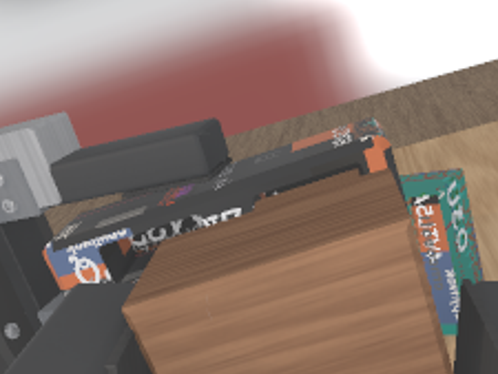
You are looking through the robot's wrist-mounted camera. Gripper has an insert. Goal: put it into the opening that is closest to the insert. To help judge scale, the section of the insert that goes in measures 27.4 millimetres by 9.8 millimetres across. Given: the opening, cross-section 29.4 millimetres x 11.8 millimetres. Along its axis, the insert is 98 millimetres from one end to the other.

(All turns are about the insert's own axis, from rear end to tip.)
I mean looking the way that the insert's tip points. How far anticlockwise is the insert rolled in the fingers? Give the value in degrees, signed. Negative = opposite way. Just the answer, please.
18

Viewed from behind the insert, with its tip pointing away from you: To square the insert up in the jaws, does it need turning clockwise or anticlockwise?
clockwise

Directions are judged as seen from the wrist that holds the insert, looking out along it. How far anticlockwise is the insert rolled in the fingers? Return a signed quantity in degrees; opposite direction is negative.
18
